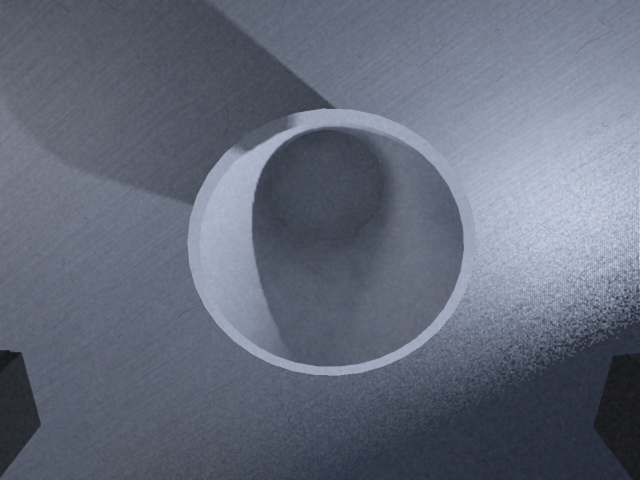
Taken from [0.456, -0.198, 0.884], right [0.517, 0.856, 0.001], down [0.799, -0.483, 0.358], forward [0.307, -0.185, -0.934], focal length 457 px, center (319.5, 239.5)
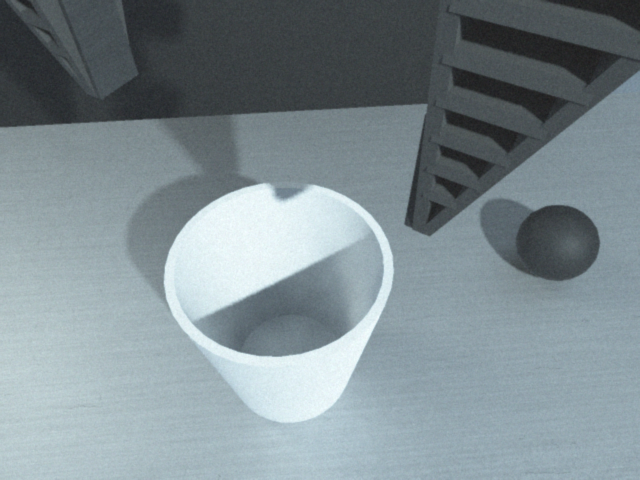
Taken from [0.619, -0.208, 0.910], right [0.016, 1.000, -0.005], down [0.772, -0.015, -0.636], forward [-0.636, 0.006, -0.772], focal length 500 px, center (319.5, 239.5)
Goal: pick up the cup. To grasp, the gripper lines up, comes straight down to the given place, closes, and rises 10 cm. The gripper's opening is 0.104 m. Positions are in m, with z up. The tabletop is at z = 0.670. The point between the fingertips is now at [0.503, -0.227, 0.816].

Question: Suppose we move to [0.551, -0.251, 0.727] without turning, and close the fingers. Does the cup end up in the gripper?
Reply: No.
